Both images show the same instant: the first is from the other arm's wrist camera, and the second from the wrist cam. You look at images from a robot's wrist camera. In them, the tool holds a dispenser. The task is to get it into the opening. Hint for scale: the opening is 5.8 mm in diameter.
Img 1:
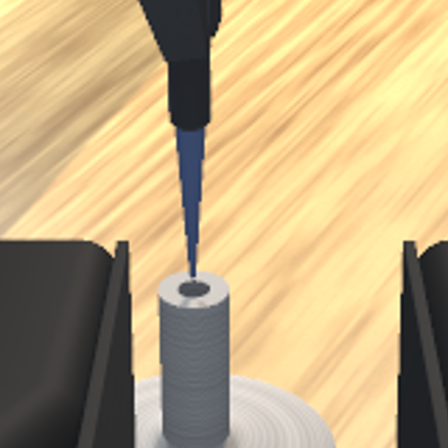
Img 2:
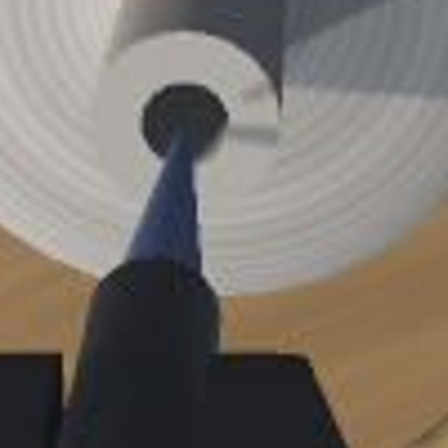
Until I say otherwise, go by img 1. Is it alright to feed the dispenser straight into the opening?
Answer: Yes. It's lined up and straight, so push it straight in.

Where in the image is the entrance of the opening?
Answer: [193, 289]

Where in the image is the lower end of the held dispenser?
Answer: [192, 276]

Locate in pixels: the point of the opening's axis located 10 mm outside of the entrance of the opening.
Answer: [192, 240]

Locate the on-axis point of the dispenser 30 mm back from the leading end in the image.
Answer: [190, 122]

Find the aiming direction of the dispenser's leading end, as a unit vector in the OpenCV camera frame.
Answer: [-0.01, 0.83, 0.56]

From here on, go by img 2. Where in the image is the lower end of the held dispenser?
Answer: [183, 138]

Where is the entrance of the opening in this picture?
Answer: [185, 124]

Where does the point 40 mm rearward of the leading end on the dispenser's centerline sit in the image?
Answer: [143, 390]

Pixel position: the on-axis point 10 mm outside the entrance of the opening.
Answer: [177, 174]

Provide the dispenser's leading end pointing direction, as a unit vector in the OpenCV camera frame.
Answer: [0.00, -0.31, 0.95]

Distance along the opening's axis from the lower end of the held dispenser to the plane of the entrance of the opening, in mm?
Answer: 2.5 mm

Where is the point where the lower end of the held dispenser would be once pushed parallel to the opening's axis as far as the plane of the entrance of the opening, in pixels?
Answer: [185, 126]

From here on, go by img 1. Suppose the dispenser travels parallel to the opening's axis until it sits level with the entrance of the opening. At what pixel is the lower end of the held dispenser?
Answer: [193, 289]

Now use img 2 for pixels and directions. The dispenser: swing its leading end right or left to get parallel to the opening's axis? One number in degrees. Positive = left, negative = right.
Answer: 0

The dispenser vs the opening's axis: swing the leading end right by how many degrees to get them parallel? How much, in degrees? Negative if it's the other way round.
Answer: 0
